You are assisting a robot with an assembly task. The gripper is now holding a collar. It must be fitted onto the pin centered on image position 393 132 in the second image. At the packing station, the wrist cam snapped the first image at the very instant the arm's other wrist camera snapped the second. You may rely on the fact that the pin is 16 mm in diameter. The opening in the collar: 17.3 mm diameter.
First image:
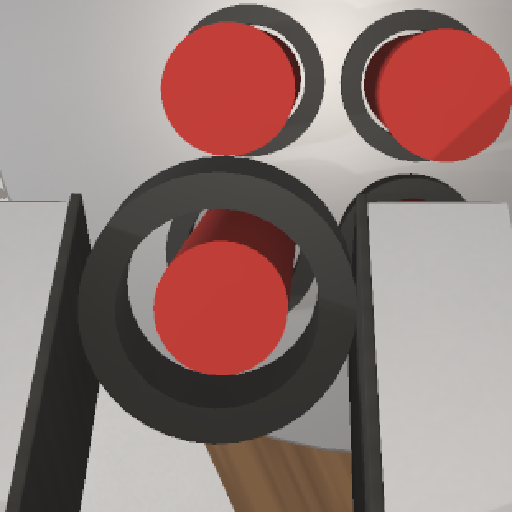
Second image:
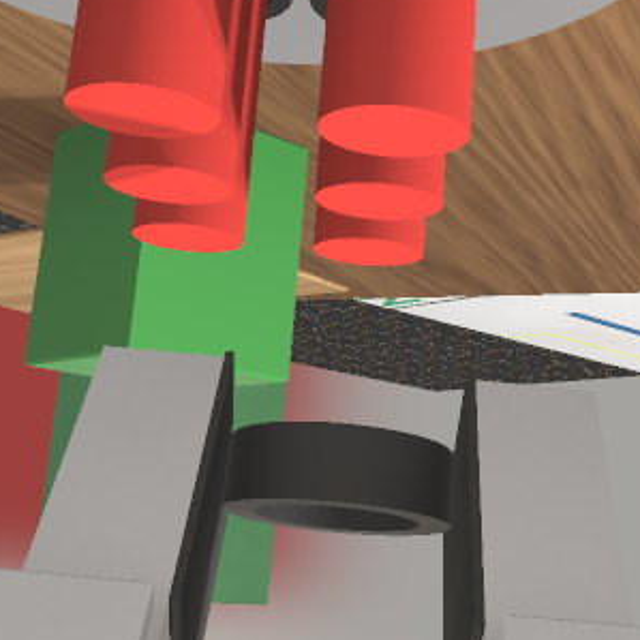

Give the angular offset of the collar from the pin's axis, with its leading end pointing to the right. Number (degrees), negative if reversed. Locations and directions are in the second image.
1

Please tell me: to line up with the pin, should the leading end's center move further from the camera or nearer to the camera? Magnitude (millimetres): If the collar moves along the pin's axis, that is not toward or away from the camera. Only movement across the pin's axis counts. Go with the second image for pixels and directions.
nearer, 9.4 mm

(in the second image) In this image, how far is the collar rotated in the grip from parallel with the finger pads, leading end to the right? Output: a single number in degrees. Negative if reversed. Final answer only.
0

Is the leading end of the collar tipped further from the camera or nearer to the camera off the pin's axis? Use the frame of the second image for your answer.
further
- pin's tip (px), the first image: (220, 308)
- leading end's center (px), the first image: (223, 282)
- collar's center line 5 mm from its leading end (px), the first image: (219, 300)
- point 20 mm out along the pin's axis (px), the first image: (203, 353)
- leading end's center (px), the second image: (342, 445)
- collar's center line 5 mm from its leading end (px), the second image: (338, 494)
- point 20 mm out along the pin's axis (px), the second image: (380, 321)
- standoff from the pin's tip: 31.6 mm
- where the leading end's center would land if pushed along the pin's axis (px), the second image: (363, 159)
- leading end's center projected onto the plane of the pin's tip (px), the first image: (245, 228)

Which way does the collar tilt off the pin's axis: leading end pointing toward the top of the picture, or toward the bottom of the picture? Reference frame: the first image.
up

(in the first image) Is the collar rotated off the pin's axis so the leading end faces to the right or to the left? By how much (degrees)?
left, 1 degree
